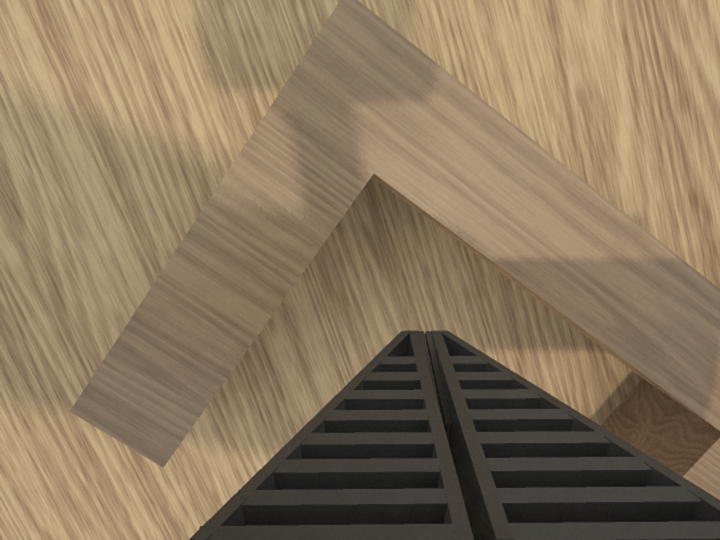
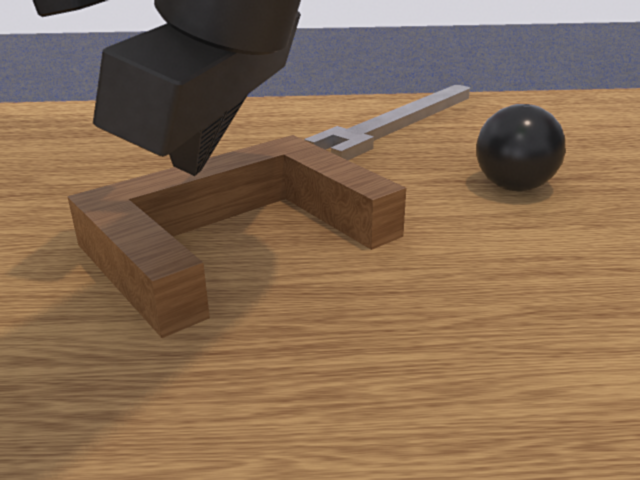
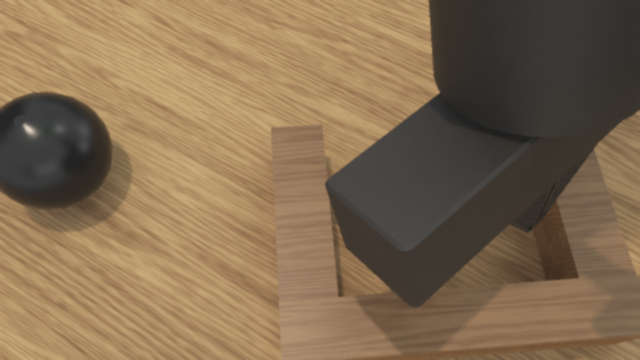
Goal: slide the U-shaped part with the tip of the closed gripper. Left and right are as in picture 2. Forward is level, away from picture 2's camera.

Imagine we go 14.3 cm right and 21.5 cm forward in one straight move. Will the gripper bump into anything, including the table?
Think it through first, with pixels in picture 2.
Path of the gripper's tip: (187, 168) to (398, 68)
Height above the table: 5.4 cm to 5.4 cm
Nothing is in the way.
Answer: No
